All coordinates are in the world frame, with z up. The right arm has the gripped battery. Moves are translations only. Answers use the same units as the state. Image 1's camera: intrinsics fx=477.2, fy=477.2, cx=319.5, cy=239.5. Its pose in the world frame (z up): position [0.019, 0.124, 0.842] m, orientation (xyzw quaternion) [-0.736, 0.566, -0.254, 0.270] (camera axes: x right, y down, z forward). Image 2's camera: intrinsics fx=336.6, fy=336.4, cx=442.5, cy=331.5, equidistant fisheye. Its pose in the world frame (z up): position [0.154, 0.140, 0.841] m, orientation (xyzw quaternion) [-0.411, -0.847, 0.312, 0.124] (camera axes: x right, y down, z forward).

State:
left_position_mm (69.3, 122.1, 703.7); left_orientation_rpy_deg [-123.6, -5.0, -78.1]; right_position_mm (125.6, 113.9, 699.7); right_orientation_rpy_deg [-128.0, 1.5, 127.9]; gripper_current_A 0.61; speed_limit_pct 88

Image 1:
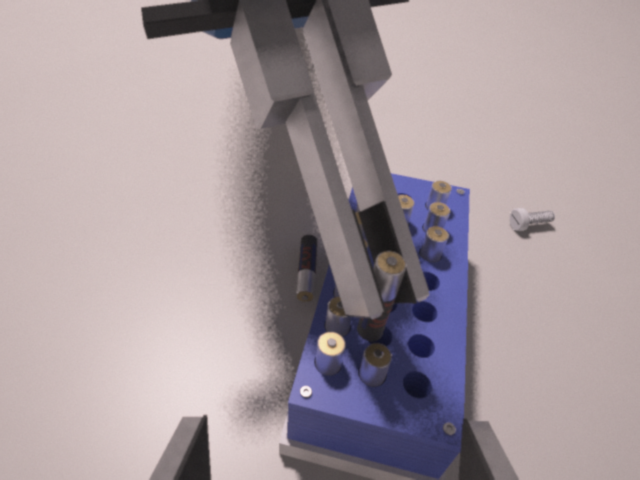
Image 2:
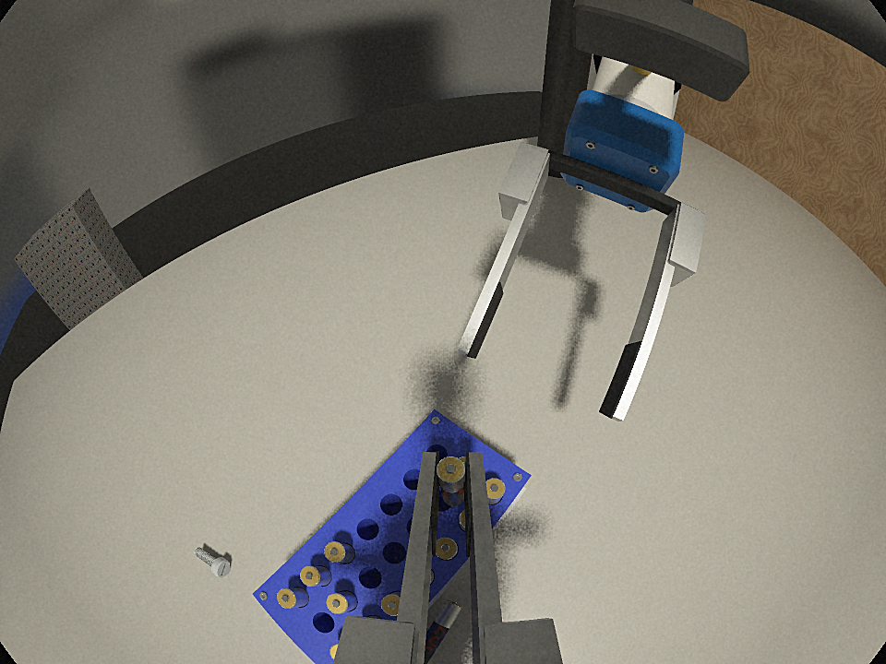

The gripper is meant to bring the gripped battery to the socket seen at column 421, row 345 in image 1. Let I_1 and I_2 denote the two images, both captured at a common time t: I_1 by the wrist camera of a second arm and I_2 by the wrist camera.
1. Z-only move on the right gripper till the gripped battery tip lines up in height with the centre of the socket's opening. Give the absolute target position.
(125.6, 113.9, 690.8)
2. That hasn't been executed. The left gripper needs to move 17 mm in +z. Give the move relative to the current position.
(0.0, 0.0, 17.0)
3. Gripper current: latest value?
0.61 A
